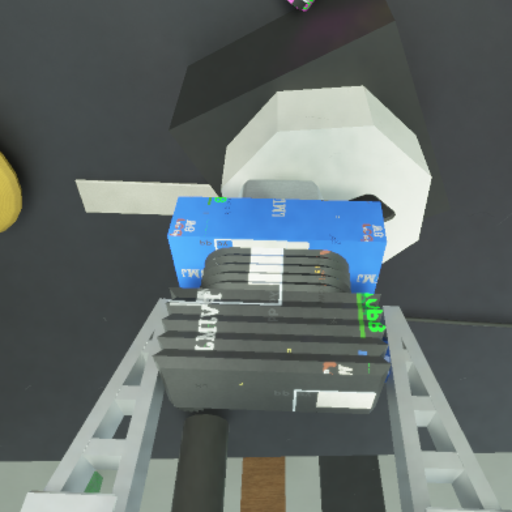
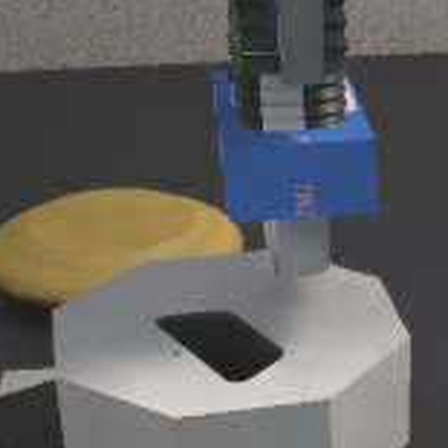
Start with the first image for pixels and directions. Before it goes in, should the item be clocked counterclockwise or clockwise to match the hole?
counterclockwise

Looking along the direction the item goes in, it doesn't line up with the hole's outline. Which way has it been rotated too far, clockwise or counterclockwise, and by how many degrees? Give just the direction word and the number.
clockwise 26.8

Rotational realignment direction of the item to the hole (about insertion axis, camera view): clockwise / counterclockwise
counterclockwise

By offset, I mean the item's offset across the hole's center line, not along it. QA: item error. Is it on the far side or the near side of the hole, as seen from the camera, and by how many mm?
Near side, 21 mm

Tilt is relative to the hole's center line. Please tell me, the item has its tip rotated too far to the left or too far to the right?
Too far to the right.

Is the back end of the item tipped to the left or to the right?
left

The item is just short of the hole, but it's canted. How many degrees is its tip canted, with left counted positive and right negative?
-2.1°

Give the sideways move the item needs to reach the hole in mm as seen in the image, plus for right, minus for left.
+22 mm

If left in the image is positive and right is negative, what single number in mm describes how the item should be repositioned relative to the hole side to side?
-22 mm
